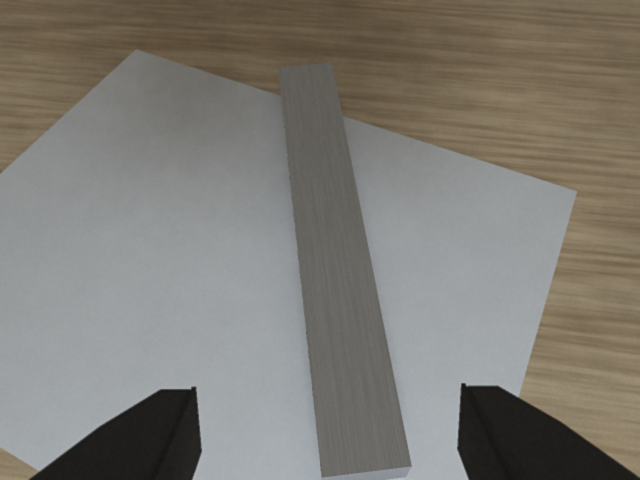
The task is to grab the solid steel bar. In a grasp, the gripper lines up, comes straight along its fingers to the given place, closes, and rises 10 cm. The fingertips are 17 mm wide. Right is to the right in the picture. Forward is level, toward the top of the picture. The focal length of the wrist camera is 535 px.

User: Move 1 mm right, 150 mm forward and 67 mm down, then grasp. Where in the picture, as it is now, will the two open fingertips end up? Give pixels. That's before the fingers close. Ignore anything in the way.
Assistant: (267, 149) and (388, 147)

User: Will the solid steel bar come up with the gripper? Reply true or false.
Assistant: false
